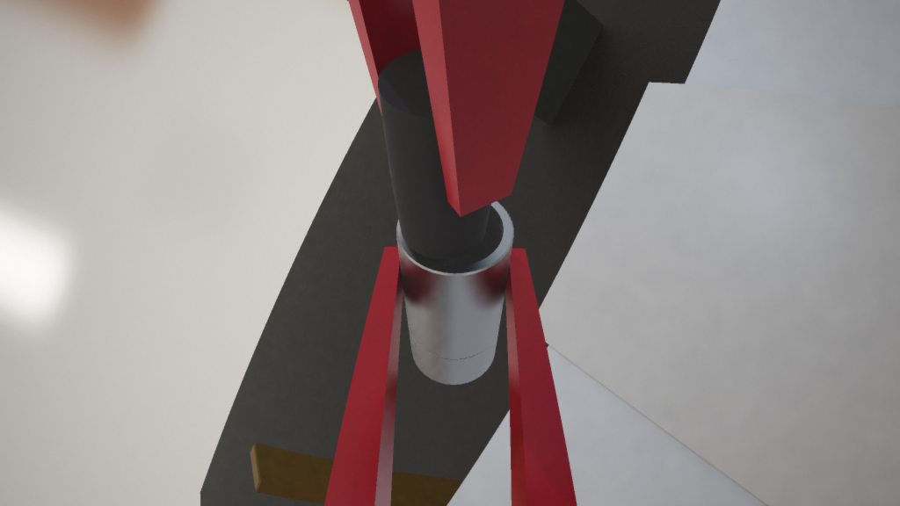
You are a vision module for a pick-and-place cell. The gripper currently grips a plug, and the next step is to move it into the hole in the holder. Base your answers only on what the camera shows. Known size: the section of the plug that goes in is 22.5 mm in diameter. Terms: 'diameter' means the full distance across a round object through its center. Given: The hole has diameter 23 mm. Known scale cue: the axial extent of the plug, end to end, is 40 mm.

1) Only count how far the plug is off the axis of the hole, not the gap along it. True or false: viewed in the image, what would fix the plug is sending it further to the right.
True
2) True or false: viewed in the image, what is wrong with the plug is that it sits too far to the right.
False
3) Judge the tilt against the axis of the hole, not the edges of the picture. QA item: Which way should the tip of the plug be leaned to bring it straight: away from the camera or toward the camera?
The tip should be leaned 2° toward the camera.
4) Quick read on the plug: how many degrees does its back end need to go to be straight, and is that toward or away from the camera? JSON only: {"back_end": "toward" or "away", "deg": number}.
{"back_end": "away", "deg": 2}
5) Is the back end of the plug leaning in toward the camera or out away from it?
toward
